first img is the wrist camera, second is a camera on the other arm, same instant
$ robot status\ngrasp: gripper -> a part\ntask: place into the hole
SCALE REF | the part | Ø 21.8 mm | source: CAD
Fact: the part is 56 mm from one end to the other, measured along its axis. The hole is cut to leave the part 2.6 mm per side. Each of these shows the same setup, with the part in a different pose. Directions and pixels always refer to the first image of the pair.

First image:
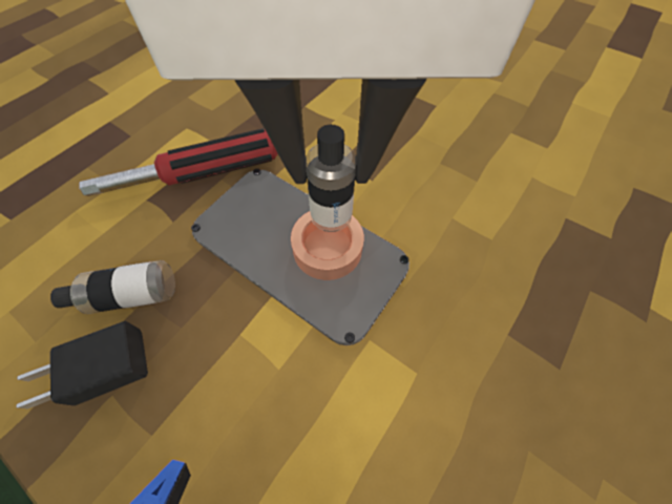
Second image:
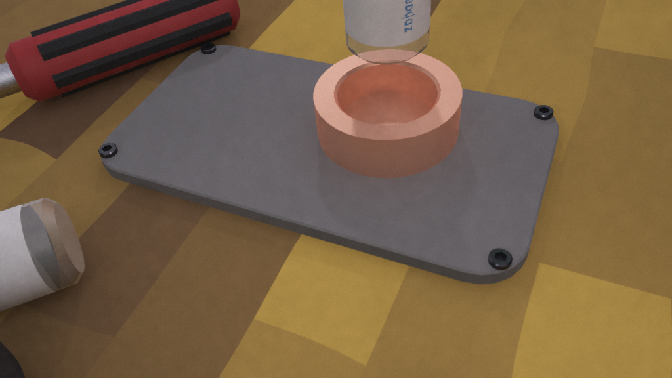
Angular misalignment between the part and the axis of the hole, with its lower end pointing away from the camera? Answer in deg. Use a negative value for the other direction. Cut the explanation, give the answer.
0
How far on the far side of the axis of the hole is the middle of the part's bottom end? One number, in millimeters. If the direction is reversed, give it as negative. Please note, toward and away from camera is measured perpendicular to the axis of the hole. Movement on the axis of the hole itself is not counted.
6
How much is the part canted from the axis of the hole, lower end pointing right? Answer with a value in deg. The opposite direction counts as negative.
0
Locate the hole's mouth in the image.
(327, 236)
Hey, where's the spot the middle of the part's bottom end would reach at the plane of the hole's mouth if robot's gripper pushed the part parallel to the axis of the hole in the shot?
(331, 226)

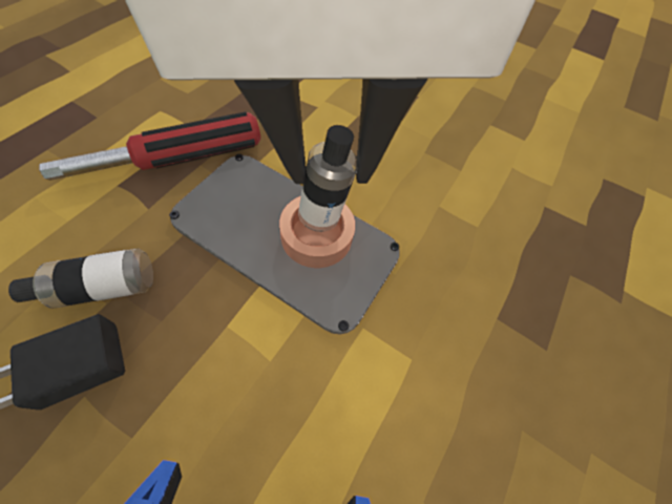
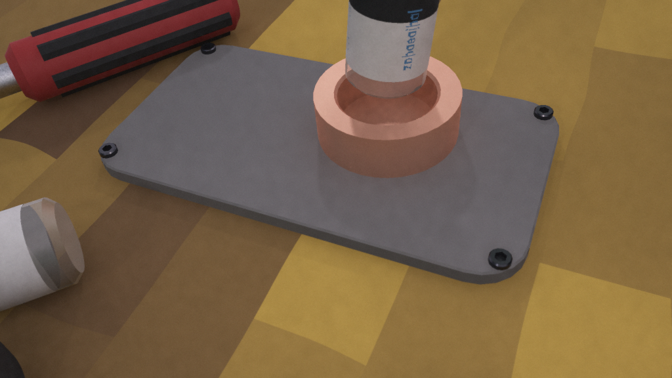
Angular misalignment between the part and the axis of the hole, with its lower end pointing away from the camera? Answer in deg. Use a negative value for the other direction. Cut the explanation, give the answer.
0
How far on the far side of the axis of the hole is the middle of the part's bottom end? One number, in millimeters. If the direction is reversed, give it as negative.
3
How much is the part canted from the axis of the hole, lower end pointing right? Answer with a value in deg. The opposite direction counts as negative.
-6
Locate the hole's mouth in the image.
(317, 223)
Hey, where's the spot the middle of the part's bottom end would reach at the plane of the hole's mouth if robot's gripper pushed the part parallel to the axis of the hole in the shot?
(318, 217)

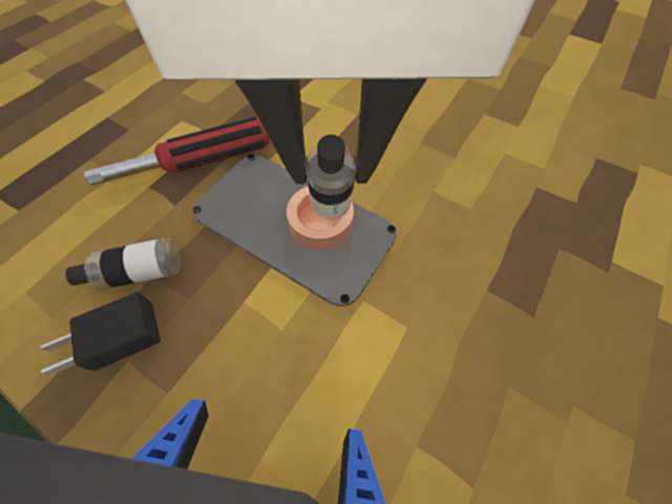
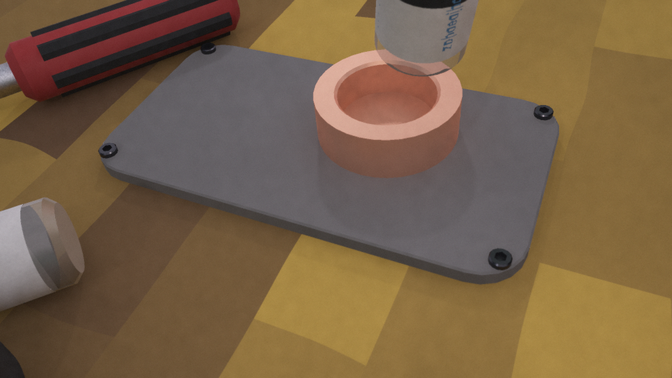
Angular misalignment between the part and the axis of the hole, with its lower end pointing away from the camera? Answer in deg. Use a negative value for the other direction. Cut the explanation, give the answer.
16
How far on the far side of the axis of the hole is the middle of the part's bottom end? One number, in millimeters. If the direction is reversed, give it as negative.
-8
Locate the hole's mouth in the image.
(320, 210)
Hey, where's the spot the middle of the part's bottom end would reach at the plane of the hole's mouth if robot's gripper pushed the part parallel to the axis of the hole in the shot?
(330, 220)

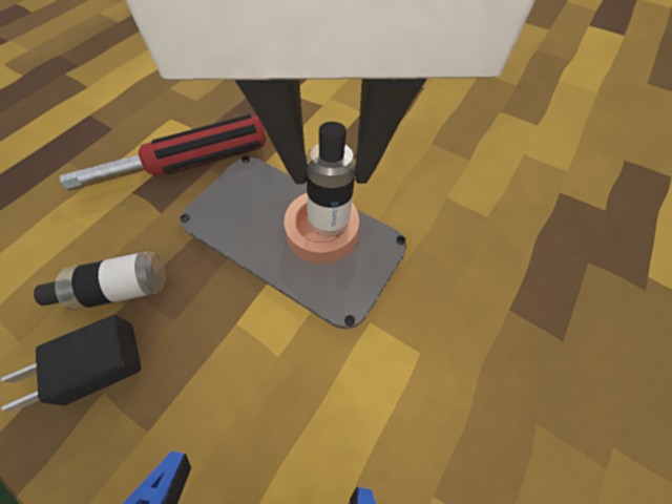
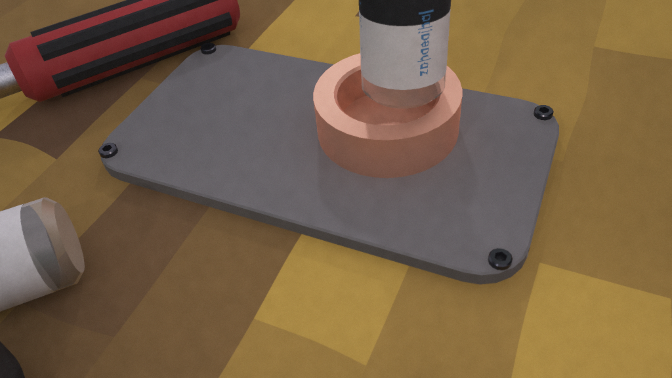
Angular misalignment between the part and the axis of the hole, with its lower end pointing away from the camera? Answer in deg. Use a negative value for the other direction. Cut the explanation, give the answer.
-7
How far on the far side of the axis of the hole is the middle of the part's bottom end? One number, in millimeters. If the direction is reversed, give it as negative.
-3
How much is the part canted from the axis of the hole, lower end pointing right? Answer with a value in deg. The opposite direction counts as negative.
-2
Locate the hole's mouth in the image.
(321, 219)
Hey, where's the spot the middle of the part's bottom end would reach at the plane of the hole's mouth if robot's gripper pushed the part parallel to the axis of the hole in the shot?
(328, 224)

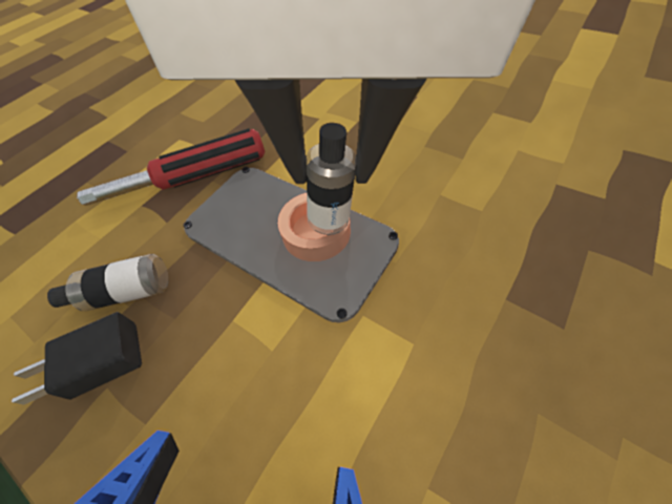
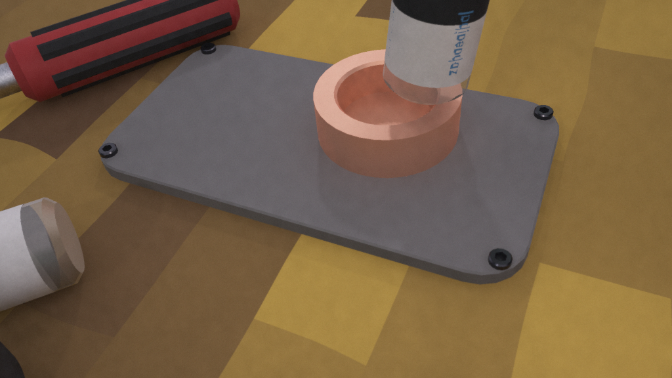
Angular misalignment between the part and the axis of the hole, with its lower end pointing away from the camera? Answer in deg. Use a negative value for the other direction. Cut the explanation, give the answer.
1
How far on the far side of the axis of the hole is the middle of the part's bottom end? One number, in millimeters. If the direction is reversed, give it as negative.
-7
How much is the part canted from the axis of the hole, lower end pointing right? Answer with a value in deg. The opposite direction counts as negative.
-7
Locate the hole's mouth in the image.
(313, 218)
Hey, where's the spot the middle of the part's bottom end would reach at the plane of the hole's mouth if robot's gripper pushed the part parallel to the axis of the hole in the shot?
(328, 226)

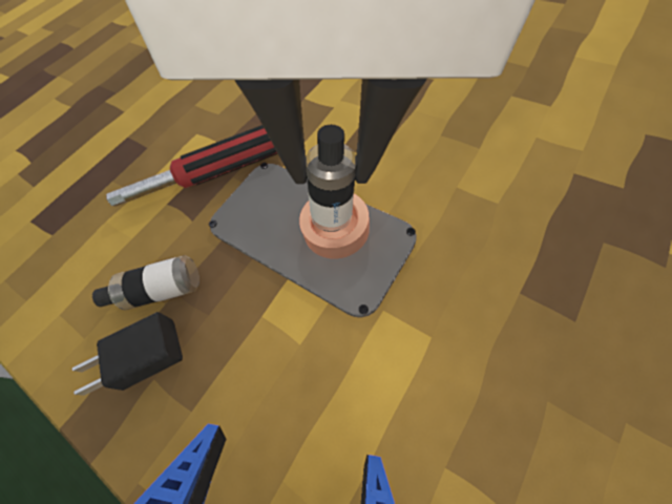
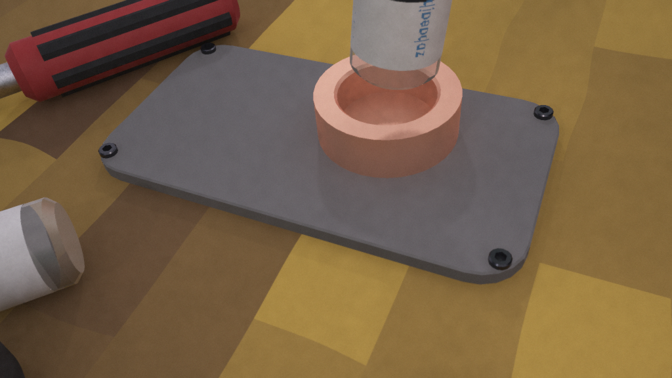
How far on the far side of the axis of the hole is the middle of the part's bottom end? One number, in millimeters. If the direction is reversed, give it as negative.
-8
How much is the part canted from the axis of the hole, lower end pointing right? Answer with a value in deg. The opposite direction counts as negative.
-7
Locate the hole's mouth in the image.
(333, 217)
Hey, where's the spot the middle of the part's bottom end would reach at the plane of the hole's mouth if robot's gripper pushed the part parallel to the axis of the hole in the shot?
(333, 228)
